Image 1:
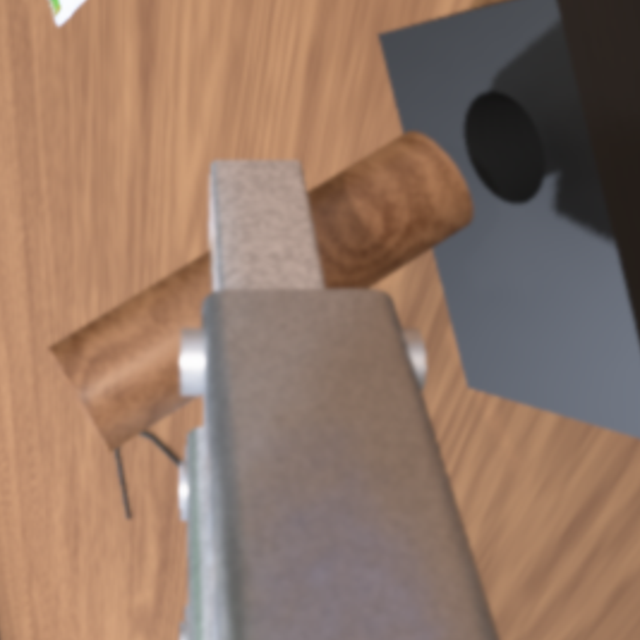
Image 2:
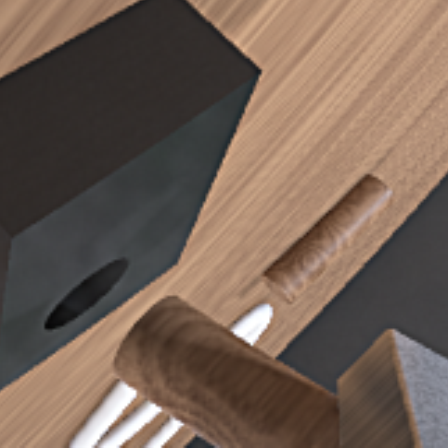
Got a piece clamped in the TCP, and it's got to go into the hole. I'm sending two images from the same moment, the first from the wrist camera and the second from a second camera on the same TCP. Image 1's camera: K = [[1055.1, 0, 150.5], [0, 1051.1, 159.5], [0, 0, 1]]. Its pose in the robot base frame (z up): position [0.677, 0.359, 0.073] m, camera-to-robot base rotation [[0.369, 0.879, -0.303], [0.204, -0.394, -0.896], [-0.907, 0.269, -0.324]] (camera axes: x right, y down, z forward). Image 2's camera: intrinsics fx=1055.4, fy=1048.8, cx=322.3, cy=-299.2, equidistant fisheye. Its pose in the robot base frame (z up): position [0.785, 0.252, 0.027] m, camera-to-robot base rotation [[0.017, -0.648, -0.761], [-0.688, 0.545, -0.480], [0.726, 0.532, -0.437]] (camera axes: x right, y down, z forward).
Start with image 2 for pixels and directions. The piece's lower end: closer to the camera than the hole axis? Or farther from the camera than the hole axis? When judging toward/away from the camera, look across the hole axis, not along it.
Closer

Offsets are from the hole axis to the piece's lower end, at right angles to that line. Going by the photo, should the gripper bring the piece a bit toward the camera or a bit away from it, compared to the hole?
A bit away from the camera, 0.7 mm.
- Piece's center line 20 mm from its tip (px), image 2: x=286, y=428
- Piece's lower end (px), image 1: x=435, y=179
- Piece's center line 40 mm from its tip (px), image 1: x=139, y=361
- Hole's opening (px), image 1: x=502, y=148
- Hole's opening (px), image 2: x=87, y=294
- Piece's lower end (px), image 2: x=147, y=337
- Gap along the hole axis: 9.0 mm
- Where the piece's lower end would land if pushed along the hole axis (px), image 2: x=96, y=284
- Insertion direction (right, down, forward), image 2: [-0.73, -0.53, 0.44]
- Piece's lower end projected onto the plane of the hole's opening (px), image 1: x=497, y=158
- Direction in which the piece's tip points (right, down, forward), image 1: [0.85, -0.49, 0.21]

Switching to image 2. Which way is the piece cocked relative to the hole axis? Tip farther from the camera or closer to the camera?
Farther
